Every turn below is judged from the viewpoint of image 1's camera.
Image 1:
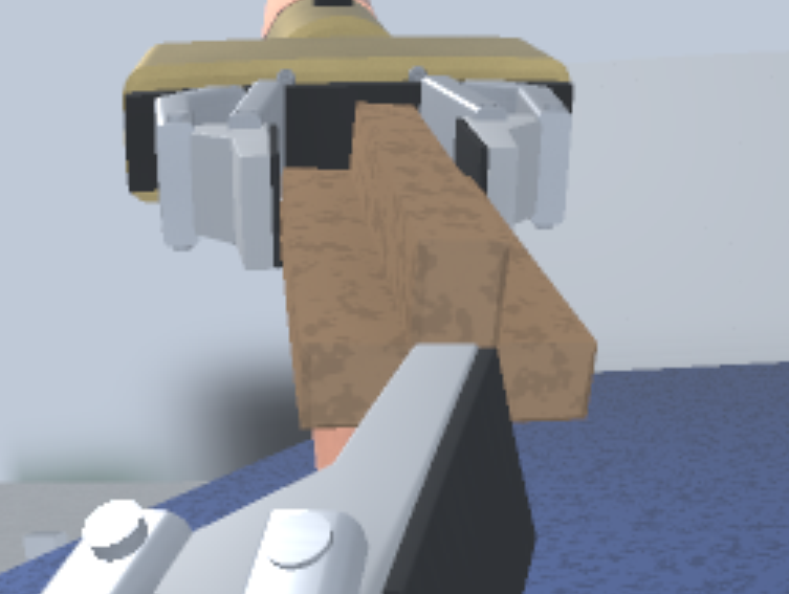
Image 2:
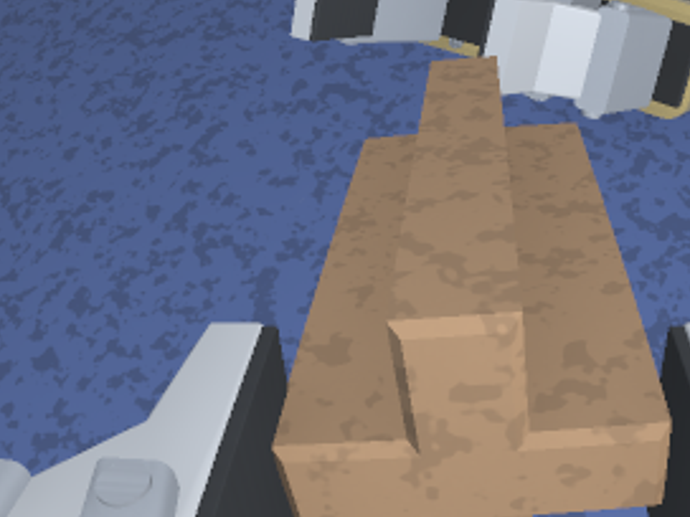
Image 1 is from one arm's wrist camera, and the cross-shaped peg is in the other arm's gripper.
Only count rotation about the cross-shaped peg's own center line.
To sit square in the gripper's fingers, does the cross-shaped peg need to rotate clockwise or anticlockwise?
anticlockwise
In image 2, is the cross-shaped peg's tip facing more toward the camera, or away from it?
away
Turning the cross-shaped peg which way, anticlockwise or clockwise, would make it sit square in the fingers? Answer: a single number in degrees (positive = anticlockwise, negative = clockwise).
+5
